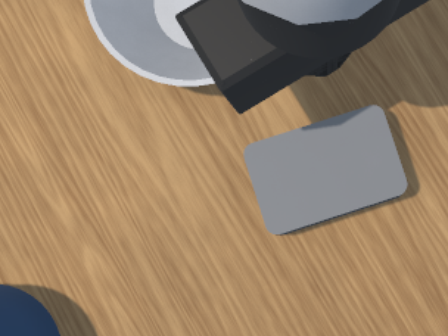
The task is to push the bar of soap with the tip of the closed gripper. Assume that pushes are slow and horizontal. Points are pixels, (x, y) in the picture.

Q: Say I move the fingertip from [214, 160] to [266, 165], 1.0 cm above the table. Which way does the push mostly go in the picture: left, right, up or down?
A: right

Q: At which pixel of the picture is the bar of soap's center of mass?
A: [325, 171]

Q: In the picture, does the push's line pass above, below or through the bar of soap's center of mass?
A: Through it

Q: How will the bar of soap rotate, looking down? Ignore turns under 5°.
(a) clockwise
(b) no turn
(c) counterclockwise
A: b
